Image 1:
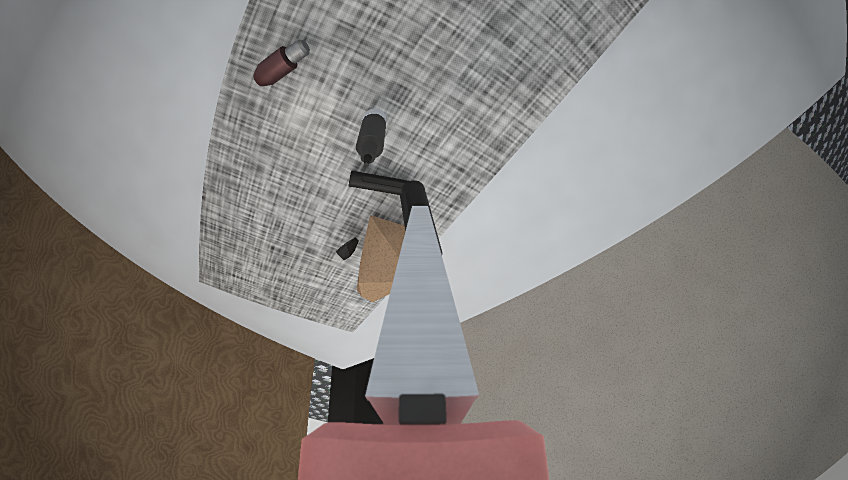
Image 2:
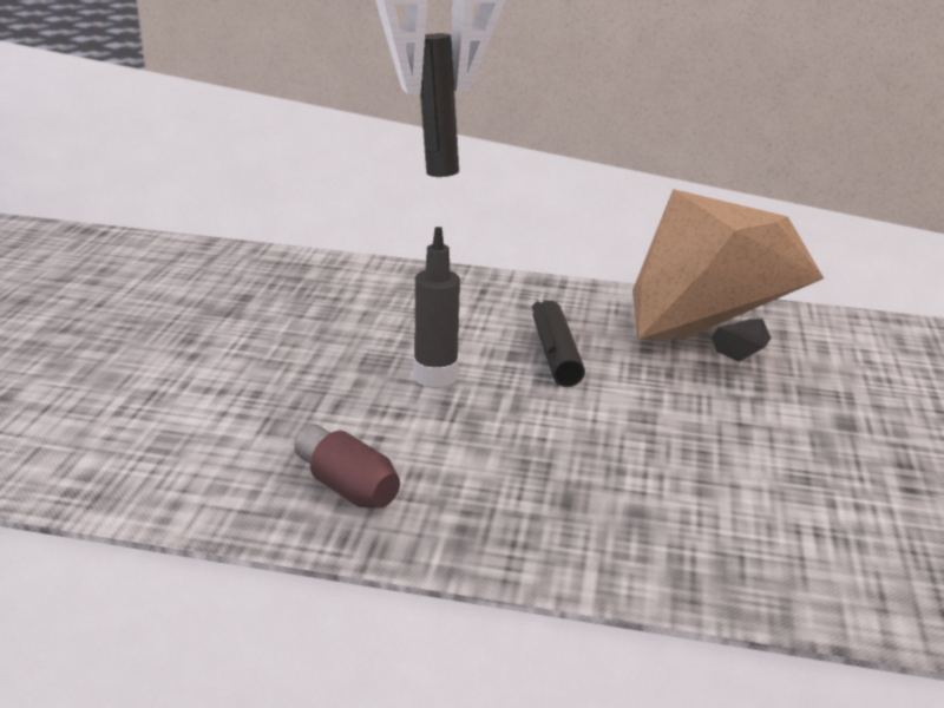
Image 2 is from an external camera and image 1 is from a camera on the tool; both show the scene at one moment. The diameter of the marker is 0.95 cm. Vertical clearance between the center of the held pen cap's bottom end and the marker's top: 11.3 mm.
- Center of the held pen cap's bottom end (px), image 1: [412, 190]
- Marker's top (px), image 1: [366, 164]
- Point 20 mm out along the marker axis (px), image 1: [362, 185]
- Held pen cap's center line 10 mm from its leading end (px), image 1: [415, 200]
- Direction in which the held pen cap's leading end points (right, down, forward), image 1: [-0.15, -0.66, 0.73]
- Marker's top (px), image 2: [438, 227]
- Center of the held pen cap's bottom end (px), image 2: [442, 172]
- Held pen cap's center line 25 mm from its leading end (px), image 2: [438, 107]
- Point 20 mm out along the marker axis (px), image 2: [439, 175]
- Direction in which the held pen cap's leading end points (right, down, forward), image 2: [0.06, 0.90, 0.44]
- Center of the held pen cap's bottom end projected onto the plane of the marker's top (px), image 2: [442, 200]
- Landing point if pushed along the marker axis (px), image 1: [412, 178]
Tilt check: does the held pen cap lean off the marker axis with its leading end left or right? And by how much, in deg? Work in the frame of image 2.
5.0° right
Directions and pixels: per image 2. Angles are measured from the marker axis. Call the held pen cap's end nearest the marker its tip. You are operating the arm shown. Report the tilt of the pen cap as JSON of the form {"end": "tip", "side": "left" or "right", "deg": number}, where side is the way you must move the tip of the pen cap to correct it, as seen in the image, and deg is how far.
{"end": "tip", "side": "left", "deg": 5.0}
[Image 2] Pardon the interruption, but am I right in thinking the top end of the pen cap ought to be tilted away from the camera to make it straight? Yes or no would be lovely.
No
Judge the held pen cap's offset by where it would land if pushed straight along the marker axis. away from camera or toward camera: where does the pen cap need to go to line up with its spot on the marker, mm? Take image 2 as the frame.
toward camera, 27 mm
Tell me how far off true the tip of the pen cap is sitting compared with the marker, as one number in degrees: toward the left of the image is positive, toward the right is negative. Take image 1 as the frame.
5.0°
